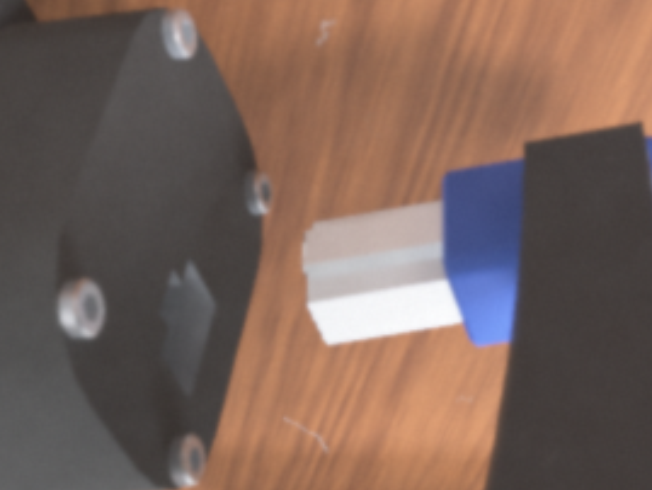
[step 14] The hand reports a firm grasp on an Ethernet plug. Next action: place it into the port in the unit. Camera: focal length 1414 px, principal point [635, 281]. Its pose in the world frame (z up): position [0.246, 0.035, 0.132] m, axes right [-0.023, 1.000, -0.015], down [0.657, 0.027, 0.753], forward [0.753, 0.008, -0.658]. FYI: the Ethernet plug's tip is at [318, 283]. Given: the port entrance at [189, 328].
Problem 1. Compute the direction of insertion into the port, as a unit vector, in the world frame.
[0.17, -0.98, 0.00]

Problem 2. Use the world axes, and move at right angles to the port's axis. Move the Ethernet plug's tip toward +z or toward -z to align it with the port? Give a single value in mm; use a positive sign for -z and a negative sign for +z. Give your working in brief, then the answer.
Move toward the bottom of the picture ≈ 3.4 mm, along [0.66, 0.12, 0.74]
Move away from the viewer ≈ -10.9 mm, along [0.73, 0.13, -0.67]
z: 3.4 × 0.74 + -10.9 × -0.67 = 9.8 mm
Answer: -9.8

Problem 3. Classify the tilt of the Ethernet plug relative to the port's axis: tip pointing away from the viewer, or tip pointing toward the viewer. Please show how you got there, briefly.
Tip at [318, 283]
20 mm back along its center line: [504, 251]
If it were straight, that would be at [503, 266]
The difference has a component of 2.9 px away from the viewer
At about 2.05 px/mm, that's 2.9 / 2.05 = 1.4 mm
Its back end leans asin(1.4 / 20) = 4° that way, so its tip points toward the viewer
Answer: toward

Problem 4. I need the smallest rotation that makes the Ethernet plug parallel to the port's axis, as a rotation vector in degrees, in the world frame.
[6, 1, 0]

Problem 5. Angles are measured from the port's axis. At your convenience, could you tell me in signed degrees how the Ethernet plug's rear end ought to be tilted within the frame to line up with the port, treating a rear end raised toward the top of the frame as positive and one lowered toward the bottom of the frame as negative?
-4°

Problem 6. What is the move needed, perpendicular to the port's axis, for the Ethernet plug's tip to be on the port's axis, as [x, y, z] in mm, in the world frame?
[-5.8, -1.0, 9.9]

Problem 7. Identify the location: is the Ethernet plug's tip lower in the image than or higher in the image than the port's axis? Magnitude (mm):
higher, 3.4 mm

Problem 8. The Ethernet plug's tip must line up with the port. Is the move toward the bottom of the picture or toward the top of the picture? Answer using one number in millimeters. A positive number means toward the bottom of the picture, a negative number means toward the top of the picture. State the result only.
+3.4

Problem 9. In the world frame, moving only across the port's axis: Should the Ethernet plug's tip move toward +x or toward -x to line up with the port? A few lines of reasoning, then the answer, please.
Move toward the bottom of the picture ≈ 3.4 mm, along [0.66, 0.12, 0.74]
Move away from the viewer ≈ -10.9 mm, along [0.73, 0.13, -0.67]
x: 3.4 × 0.66 + -10.9 × 0.73 = -5.7 mm
Answer: -x

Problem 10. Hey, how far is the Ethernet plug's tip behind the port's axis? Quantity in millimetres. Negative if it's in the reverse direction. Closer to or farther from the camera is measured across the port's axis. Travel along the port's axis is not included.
+10.9

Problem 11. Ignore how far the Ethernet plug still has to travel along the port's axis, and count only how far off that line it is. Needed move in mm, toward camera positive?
10.9 mm
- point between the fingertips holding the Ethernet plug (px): [605, 218]
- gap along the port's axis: 9.7 mm
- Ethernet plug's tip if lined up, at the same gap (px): [283, 320]
